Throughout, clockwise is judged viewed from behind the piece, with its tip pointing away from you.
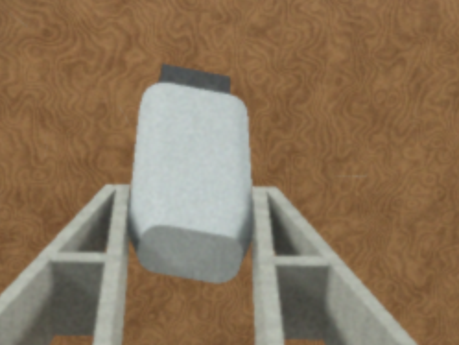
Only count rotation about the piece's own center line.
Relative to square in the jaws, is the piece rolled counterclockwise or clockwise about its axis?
Clockwise
